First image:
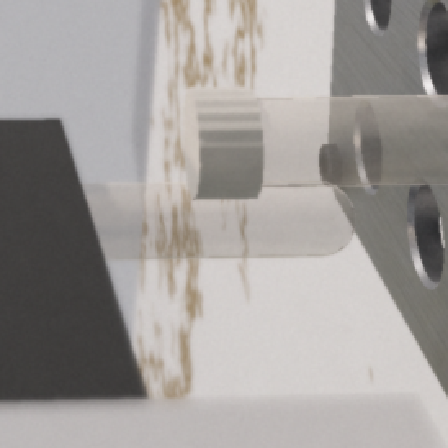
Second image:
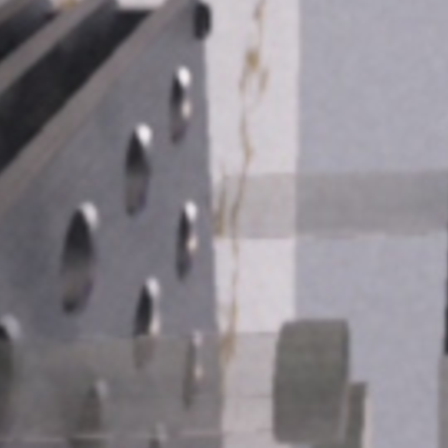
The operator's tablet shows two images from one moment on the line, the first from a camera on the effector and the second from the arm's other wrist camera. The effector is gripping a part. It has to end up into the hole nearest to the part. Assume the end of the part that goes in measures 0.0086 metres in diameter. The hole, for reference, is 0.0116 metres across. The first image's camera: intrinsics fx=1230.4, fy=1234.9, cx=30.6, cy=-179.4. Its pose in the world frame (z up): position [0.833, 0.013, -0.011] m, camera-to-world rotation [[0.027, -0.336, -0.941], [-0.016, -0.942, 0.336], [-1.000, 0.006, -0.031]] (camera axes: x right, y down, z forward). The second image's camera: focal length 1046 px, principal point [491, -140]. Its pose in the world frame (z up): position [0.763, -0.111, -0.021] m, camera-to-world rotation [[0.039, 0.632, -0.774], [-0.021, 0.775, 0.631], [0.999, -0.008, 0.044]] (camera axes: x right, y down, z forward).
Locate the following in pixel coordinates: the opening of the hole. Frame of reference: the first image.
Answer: [424, 232]
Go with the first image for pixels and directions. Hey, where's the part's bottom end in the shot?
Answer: [353, 217]
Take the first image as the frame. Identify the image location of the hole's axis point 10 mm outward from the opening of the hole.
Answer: [343, 234]
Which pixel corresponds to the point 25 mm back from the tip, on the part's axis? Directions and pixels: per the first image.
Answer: [144, 220]
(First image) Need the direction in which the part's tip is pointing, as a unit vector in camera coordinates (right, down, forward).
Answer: [1.00, -0.01, 0.03]
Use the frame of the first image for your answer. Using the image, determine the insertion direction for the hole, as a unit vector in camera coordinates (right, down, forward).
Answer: [1.00, -0.01, 0.03]
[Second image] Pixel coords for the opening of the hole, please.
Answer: [137, 171]
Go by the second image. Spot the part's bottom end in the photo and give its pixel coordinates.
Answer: [205, 207]
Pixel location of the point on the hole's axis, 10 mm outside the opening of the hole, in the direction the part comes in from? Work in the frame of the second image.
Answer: [210, 170]
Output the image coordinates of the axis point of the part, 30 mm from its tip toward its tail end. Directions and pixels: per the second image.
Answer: [424, 202]
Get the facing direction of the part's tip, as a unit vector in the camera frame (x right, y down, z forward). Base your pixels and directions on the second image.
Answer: [-1.00, 0.01, -0.04]
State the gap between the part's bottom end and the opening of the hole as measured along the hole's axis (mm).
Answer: 9.9 mm
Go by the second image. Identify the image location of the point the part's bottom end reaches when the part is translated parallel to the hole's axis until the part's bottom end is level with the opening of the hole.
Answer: [132, 208]
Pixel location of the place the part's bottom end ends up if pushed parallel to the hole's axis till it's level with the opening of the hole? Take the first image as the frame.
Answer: [435, 216]
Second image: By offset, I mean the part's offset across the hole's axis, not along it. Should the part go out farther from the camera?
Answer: Yes
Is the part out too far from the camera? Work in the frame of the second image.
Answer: No
